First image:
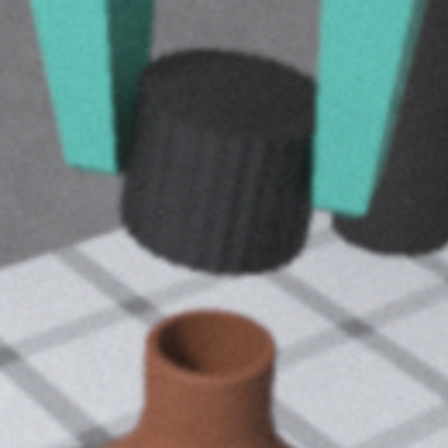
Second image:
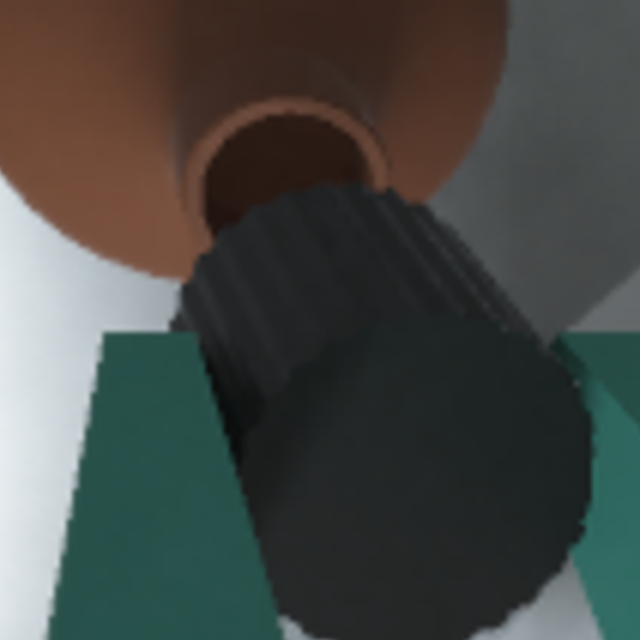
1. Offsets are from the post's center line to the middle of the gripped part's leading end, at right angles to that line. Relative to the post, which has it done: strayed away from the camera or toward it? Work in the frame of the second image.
away
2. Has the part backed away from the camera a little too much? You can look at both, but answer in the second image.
Yes
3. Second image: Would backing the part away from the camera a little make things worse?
Yes
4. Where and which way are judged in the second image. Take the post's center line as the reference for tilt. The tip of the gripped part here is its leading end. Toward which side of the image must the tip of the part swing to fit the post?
Right
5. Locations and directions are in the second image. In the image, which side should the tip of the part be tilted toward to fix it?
Right
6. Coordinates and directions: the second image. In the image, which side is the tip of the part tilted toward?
Left
